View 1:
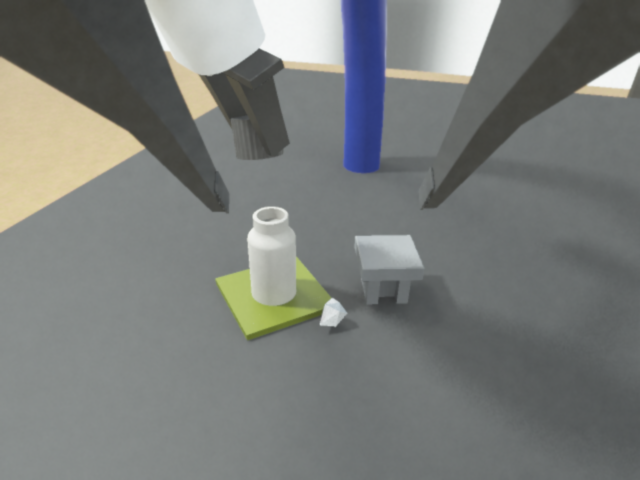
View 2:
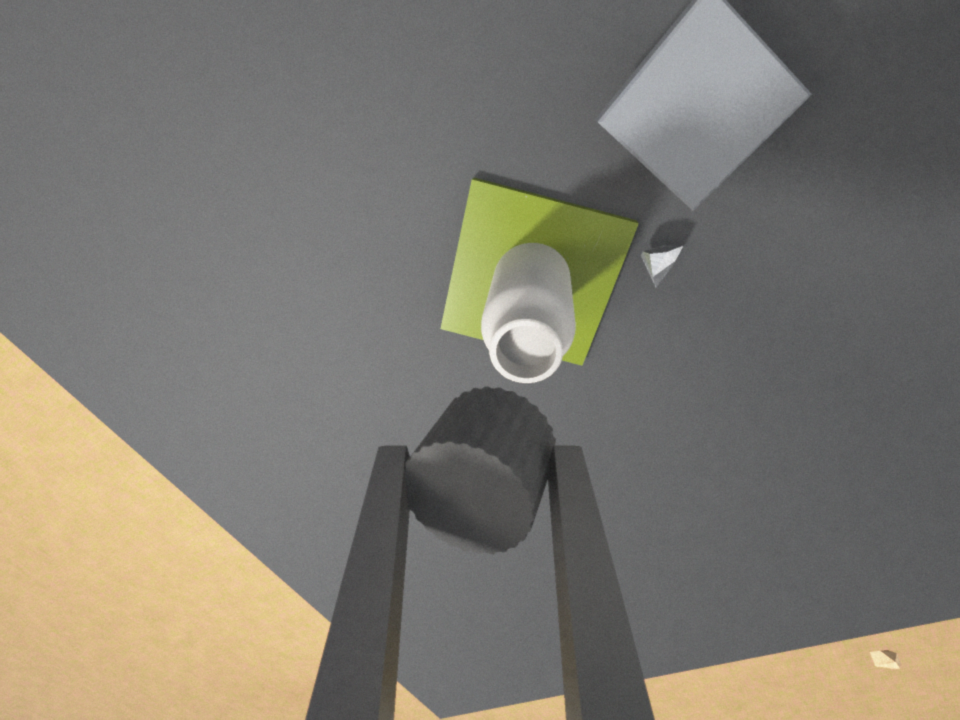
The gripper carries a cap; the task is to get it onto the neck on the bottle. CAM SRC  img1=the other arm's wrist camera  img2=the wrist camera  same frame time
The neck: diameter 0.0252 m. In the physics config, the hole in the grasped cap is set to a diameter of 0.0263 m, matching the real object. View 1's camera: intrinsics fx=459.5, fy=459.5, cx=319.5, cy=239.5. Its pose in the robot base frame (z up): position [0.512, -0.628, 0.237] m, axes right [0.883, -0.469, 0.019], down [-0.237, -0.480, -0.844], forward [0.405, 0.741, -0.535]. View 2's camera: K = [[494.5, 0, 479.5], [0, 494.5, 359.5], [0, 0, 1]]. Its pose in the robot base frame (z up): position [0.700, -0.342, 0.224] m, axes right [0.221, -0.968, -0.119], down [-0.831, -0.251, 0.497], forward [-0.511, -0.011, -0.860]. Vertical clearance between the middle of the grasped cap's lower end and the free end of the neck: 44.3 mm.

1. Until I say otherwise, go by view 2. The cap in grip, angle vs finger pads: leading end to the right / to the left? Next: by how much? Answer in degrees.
right, 19°

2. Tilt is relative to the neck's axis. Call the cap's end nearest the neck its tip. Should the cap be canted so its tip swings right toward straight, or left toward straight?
Left

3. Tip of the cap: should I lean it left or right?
Left.

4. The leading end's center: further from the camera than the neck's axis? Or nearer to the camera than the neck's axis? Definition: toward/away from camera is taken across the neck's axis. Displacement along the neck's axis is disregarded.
further

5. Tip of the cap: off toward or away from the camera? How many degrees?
Away, 2°

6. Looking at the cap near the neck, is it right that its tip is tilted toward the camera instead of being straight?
No

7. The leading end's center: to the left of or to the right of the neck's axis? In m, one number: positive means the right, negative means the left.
-0.006

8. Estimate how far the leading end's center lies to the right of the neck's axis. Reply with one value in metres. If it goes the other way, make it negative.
-0.006
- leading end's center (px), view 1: (260, 155)
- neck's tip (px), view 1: (270, 215)
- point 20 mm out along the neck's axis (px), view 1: (269, 189)
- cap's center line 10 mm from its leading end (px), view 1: (258, 140)
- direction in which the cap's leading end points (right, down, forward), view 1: [0.08, 0.93, 0.36]
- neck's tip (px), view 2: (525, 352)
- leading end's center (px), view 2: (497, 438)
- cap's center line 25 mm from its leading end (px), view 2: (465, 500)
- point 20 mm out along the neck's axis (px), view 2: (523, 384)
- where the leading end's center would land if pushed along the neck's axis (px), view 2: (508, 357)
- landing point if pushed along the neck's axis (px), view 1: (263, 212)
